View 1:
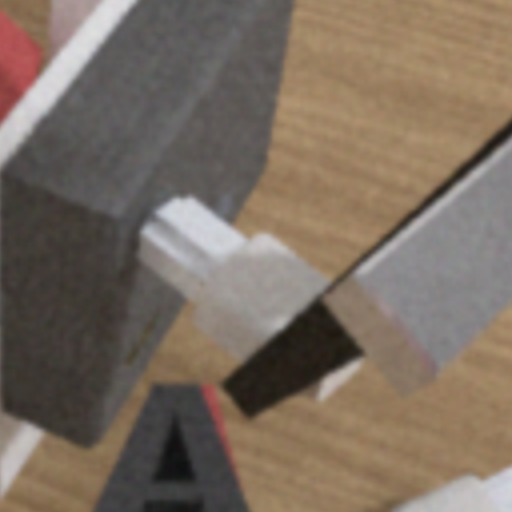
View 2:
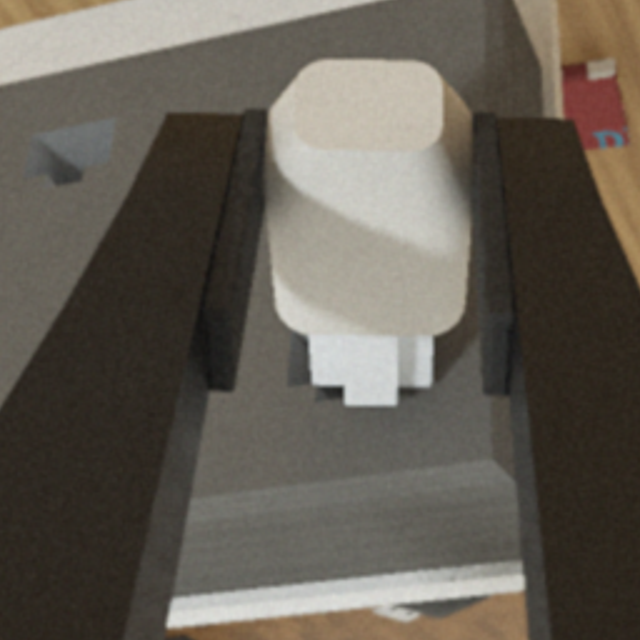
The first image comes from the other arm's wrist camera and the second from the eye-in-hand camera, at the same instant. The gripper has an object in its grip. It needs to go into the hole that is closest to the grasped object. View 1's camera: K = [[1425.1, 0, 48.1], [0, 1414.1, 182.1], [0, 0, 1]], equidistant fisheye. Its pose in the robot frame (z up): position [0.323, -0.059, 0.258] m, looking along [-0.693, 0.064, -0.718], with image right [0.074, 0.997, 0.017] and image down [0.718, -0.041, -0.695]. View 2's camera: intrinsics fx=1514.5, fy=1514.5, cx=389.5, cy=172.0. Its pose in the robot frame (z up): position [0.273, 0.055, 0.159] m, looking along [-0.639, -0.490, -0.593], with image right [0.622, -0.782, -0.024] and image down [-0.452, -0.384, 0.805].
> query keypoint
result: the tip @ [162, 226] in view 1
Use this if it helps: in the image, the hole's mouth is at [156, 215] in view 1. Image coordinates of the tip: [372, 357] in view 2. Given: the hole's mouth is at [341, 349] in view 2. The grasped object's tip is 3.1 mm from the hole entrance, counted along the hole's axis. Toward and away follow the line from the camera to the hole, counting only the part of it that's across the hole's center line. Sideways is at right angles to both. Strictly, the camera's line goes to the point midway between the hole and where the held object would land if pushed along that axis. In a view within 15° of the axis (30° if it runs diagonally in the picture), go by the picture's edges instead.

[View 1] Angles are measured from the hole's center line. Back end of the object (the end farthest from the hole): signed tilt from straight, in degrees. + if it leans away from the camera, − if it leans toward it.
-12°
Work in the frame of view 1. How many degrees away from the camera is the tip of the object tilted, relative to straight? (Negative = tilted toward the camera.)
12°
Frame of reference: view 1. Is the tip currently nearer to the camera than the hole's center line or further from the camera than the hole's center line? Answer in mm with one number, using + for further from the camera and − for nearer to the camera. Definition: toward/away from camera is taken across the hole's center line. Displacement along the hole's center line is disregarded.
-5.5
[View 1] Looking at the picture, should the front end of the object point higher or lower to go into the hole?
lower
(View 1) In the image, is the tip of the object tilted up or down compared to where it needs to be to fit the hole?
up
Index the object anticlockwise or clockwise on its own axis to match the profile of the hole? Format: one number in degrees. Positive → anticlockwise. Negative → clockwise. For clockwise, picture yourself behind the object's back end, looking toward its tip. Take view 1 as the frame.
-1
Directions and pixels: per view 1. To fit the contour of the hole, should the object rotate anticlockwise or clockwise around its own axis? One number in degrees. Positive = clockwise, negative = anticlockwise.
1
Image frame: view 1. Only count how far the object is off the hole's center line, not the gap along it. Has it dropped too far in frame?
Yes
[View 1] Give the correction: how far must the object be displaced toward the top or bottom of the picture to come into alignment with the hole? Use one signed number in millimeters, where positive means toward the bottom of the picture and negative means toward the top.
-1.3 mm
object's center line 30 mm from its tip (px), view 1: [298, 332]
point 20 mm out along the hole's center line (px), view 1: [264, 257]
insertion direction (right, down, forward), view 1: [-0.88, -0.35, 0.31]
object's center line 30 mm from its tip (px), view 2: [369, 177]
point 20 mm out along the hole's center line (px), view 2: [266, 248]
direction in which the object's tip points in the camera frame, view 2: [0.00, 0.60, 0.80]
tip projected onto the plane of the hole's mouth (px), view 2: [383, 371]
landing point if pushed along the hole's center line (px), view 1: [145, 219]
